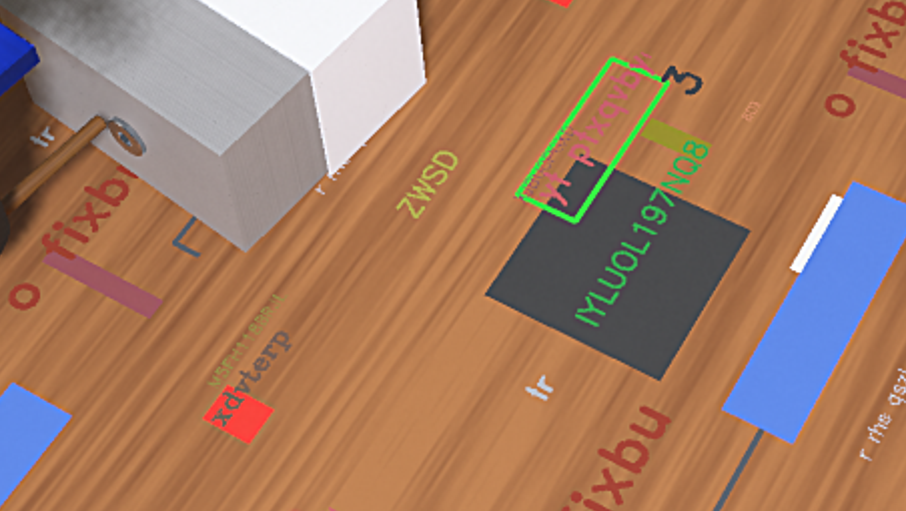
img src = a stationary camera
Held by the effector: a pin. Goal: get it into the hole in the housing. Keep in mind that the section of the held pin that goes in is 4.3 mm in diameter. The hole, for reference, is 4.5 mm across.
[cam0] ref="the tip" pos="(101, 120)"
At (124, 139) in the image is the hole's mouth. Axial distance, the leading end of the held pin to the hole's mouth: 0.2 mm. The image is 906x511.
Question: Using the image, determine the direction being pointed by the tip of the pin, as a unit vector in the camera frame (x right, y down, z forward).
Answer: [0.63, -0.63, 0.46]
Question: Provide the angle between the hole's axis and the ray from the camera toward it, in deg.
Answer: 72 deg
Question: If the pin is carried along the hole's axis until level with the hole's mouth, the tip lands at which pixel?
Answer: (102, 120)
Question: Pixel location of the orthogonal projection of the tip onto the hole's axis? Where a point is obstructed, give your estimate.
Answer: (123, 139)
